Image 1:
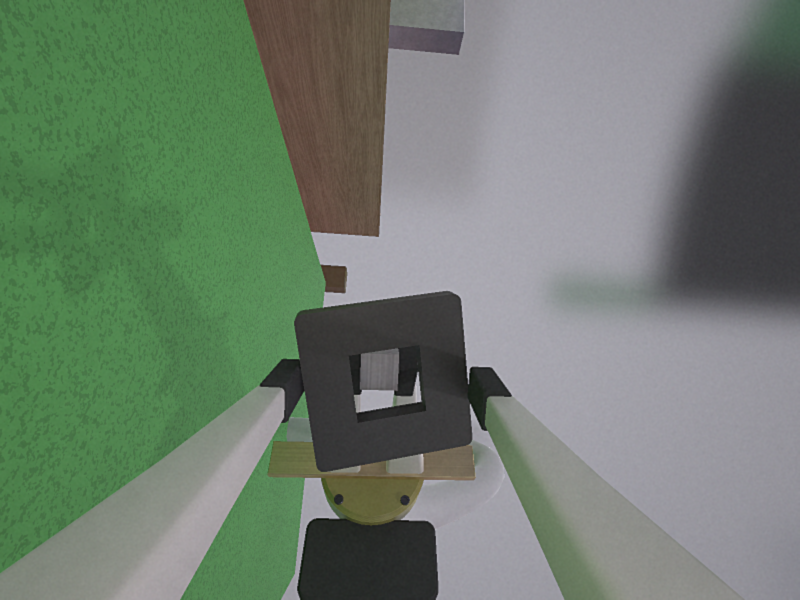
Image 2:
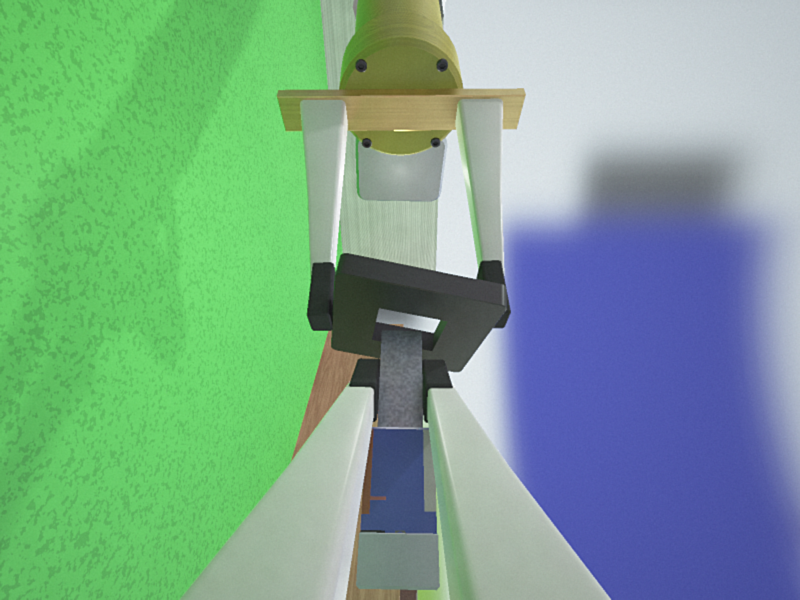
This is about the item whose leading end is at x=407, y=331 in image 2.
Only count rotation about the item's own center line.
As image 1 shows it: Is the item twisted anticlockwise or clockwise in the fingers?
Anticlockwise

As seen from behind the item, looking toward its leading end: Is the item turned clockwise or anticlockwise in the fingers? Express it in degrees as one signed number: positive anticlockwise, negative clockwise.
9
